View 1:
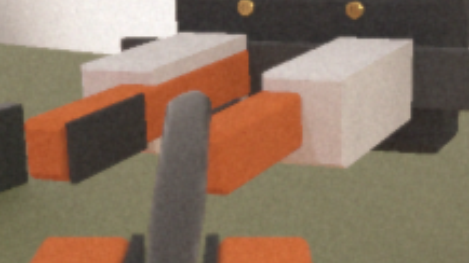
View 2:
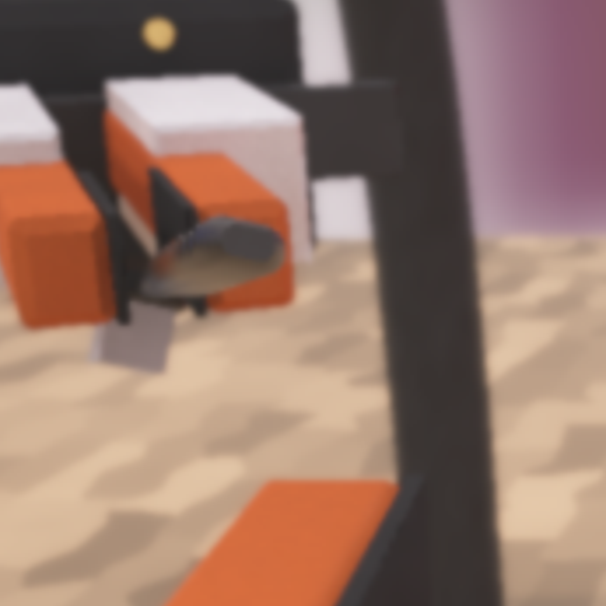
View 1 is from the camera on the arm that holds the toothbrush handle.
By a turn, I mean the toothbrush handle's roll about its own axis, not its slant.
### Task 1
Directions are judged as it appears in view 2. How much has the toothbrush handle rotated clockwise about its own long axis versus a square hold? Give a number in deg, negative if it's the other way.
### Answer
18
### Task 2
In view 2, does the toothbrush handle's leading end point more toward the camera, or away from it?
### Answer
Toward
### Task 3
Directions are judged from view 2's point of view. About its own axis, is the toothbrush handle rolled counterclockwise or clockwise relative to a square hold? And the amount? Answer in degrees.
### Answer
18° clockwise
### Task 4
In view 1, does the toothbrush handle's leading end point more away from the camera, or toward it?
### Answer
Away
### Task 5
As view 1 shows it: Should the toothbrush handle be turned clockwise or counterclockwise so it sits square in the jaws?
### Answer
Clockwise
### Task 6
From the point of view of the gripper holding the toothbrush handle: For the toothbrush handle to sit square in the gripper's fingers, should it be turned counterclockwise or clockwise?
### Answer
Clockwise
